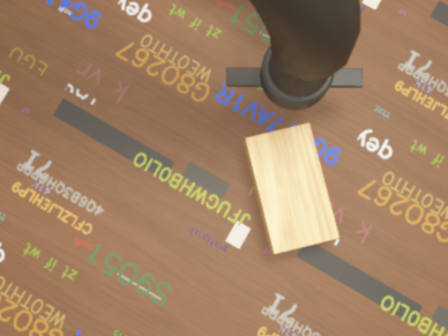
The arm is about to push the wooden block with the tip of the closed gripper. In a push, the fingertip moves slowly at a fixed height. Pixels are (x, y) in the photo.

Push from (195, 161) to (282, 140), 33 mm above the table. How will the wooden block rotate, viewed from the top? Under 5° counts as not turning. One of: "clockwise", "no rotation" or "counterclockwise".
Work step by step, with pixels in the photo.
In the photo, it goes mostly right.
The center of mass is at (289, 189).
The push's line passes above the center of mass.
Pushing right, above the center of mass, turns it clockwise.
Answer: clockwise
